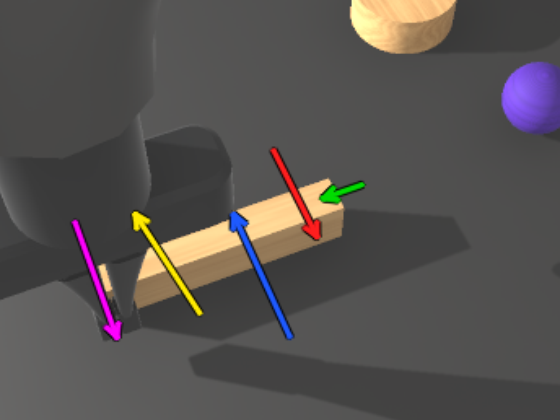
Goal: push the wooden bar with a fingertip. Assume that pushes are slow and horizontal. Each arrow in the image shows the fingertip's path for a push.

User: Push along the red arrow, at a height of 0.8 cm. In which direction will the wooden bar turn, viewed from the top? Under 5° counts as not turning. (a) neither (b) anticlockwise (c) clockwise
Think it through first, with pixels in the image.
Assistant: The push goes from (273, 150) to (317, 236).
In the image, it goes mostly down.
The center of mass is at (217, 248). Projected to the push's height, it's at (218, 254).
The push's line passes right of the center of mass.
Pushing down, right of the center of mass, turns it clockwise.
Answer: c
